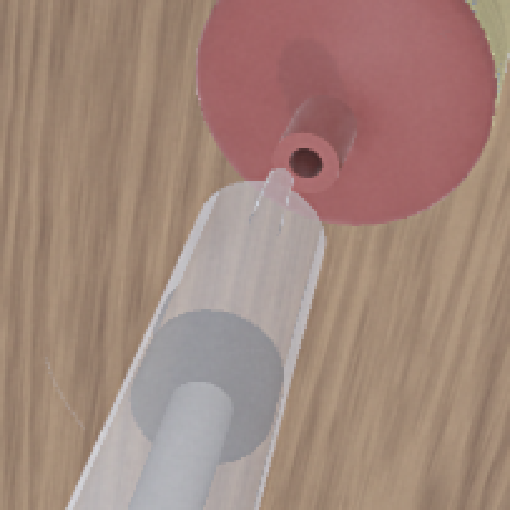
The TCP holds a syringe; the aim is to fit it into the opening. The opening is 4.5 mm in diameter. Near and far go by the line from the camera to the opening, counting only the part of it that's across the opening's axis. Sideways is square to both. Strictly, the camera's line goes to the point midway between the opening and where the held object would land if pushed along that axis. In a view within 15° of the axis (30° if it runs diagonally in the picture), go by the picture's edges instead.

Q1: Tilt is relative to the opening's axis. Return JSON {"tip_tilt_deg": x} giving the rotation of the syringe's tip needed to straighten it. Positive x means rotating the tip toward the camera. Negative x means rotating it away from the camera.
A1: {"tip_tilt_deg": 3}

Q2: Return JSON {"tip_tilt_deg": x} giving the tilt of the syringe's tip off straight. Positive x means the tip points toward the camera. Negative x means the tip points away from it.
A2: {"tip_tilt_deg": -3}

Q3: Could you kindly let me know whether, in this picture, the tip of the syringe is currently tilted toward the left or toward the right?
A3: The tip is tilted toward the left.

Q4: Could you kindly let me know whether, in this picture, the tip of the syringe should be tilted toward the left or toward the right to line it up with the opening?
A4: The tip should be tilted toward the right.

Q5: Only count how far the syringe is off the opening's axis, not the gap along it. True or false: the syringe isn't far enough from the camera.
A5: True

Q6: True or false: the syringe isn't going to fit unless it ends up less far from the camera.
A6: False
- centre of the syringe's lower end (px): [280, 179]
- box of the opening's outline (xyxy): [289, 148, 322, 178]
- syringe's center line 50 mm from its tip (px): [186, 449]
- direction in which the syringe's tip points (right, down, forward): [0.07, -0.45, 0.89]
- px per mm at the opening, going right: 7.6
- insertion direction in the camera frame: [0.16, -0.45, 0.88]
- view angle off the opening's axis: 30°
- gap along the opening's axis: 15 mm
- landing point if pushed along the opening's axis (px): [310, 125]
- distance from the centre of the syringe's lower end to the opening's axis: 6 mm
